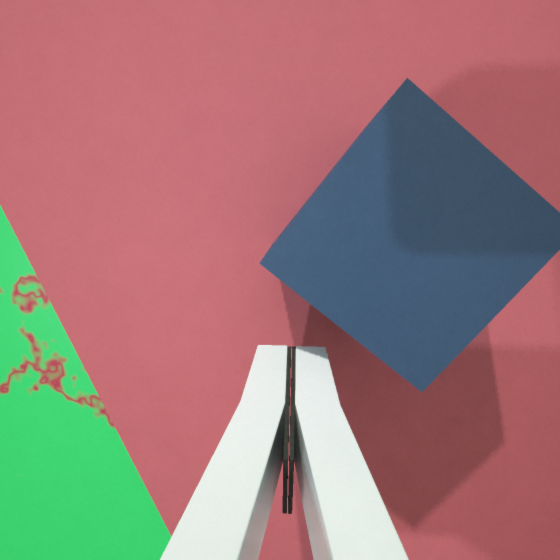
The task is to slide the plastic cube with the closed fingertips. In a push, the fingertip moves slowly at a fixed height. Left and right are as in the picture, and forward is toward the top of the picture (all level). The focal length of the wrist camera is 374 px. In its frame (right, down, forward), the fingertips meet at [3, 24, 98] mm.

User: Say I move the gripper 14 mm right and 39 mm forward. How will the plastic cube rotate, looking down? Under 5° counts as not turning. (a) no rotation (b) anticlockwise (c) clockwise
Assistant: c
